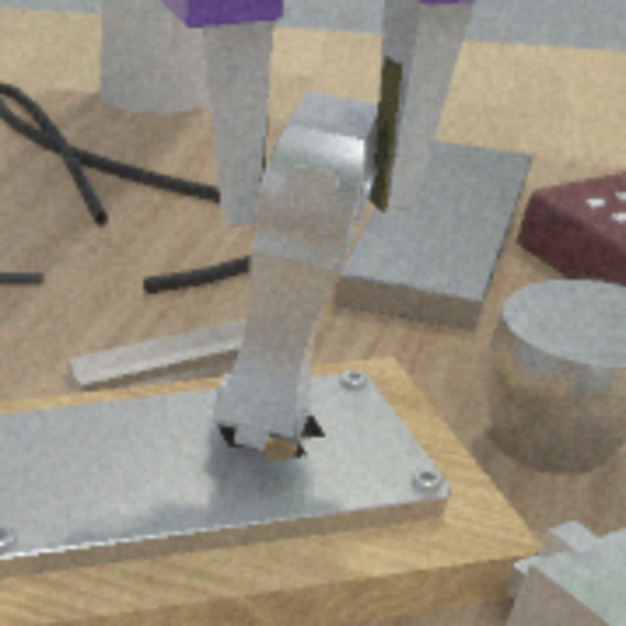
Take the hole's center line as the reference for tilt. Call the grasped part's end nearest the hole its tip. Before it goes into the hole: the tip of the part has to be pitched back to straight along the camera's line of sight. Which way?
Away from the lens
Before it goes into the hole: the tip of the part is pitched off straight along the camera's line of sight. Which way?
Toward the lens
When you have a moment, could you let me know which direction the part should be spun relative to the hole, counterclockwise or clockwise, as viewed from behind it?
Counterclockwise
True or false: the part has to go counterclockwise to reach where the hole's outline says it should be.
True.
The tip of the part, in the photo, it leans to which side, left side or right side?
left
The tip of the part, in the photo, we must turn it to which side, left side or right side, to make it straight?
right
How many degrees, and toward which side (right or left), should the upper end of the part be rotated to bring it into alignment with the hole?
6° to the left
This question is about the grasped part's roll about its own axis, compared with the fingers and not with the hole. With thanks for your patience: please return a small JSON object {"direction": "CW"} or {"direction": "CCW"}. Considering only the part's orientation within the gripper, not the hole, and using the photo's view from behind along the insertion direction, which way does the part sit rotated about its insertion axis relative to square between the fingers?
{"direction": "CW"}
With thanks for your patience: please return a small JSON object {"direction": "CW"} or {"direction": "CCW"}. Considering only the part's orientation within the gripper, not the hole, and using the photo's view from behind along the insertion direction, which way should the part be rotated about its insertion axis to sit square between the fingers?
{"direction": "CCW"}
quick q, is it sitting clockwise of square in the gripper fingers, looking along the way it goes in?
yes
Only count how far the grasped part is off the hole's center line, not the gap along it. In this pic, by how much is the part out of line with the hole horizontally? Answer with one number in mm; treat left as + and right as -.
+3.6 mm
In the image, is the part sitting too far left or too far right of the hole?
Left
